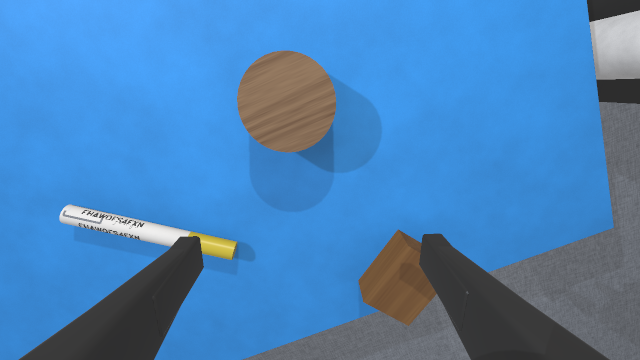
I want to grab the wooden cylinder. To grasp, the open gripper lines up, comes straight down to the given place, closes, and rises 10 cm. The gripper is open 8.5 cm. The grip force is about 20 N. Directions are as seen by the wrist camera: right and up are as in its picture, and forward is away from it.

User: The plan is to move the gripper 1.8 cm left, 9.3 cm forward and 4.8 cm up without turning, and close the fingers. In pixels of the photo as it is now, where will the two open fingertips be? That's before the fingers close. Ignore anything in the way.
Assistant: [229, 150] and [350, 150]

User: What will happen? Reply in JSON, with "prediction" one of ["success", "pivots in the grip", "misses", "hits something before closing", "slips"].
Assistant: {"prediction": "slips"}

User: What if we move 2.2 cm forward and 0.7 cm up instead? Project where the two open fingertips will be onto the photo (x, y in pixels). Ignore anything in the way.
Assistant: [221, 225] and [404, 224]

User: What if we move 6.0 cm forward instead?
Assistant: [242, 227] and [386, 226]

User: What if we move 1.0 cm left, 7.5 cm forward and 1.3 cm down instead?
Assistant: [232, 244] and [365, 243]

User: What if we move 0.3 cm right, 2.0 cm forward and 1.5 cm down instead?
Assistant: [226, 273] and [412, 271]

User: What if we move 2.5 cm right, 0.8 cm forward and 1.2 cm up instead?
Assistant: [269, 217] and [472, 216]

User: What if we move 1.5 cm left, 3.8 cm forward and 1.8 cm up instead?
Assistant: [202, 200] and [366, 199]

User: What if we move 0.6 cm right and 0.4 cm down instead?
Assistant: [218, 263] and [436, 260]
